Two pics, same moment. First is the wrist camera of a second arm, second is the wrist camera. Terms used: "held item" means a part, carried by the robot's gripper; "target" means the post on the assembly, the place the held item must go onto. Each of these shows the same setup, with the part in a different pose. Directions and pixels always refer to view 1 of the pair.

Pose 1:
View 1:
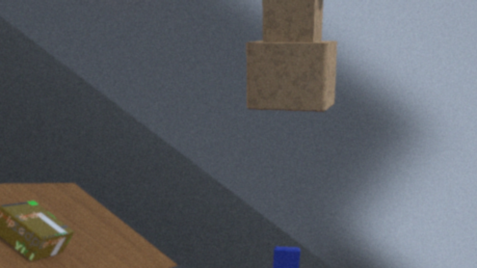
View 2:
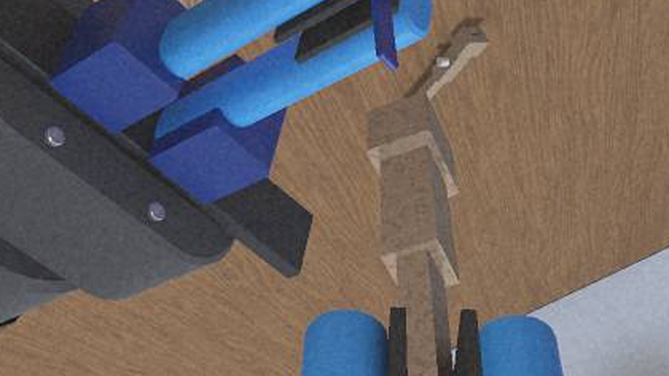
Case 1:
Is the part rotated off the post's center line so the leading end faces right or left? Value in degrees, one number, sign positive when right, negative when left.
3

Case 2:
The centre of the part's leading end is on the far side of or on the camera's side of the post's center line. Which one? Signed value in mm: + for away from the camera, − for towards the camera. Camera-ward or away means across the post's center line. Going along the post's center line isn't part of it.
3.9

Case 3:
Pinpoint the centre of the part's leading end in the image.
(291, 106)

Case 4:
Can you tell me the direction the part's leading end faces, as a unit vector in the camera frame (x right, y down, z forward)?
[0.01, 0.92, 0.39]

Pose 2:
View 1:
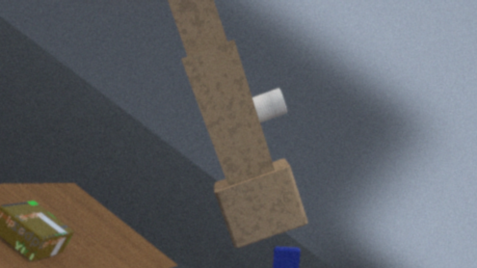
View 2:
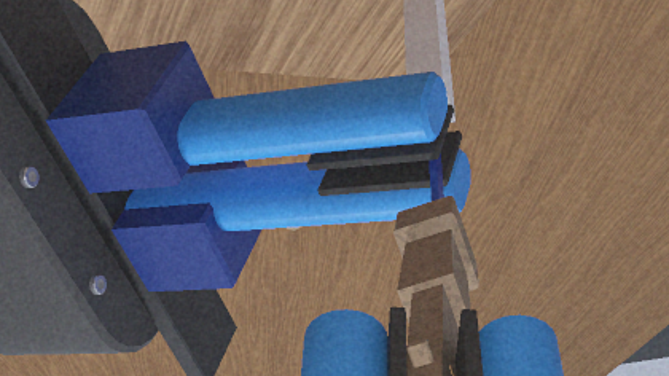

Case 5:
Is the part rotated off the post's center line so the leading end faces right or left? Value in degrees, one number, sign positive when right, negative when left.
22

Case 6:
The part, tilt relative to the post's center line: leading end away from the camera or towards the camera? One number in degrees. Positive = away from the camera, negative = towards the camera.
-2

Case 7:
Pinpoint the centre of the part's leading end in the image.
(269, 229)

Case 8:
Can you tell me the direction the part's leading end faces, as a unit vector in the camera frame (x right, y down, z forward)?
[0.32, 0.89, 0.32]

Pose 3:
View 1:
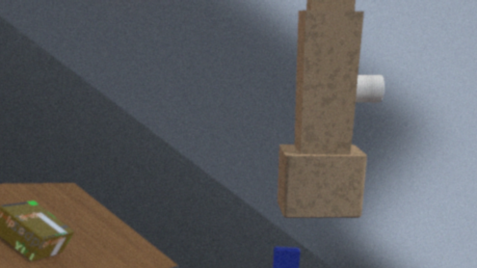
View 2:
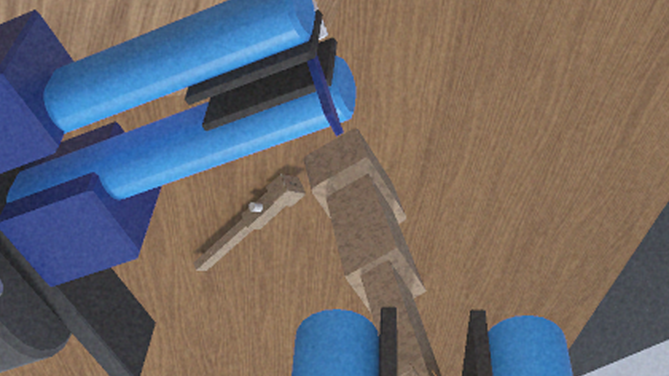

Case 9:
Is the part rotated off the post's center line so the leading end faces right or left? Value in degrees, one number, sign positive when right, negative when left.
2

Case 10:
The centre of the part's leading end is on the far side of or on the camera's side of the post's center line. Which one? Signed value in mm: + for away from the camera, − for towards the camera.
-0.5

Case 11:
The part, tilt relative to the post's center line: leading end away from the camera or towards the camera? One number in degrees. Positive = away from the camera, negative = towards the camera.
0

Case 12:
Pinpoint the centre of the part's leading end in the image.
(317, 209)

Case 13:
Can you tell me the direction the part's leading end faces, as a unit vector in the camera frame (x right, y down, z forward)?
[-0.02, 0.92, 0.38]
